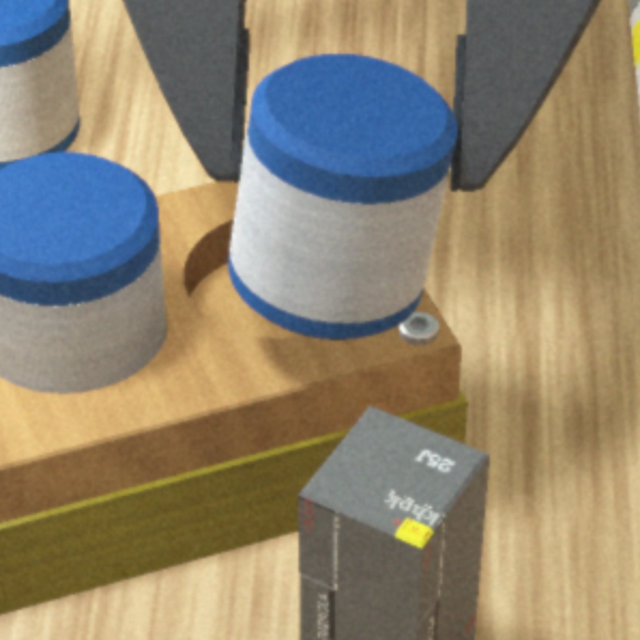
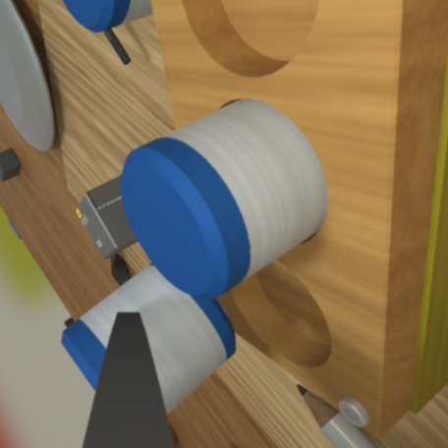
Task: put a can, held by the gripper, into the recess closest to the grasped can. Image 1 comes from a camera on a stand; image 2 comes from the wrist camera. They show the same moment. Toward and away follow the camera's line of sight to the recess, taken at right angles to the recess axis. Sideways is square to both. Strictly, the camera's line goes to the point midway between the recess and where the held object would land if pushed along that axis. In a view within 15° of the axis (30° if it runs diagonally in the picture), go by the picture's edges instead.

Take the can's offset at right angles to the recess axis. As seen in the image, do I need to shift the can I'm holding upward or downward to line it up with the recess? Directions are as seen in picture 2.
downward
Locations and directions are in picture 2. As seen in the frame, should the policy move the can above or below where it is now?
Below
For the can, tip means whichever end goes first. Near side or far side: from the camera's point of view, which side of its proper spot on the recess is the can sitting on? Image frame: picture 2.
Far side
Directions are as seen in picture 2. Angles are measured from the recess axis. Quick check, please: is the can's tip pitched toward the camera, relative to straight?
Yes
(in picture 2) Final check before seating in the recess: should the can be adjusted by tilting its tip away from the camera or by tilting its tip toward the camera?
It should be adjusted by tilting its tip 6° away from the camera.
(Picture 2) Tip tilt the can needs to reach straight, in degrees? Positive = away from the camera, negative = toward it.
+6°
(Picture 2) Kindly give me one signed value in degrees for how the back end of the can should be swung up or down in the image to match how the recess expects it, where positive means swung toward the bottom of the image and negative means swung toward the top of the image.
-6°
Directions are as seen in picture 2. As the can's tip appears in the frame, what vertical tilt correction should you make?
Tip tilted down
